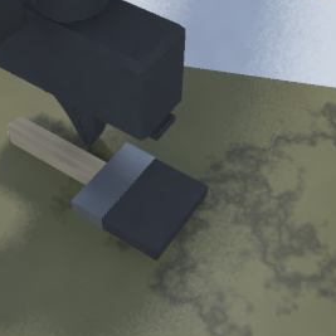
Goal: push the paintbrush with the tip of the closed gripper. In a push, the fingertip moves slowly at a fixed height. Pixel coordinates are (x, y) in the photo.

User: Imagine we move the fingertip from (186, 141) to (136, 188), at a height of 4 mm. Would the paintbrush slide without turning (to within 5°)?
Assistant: No
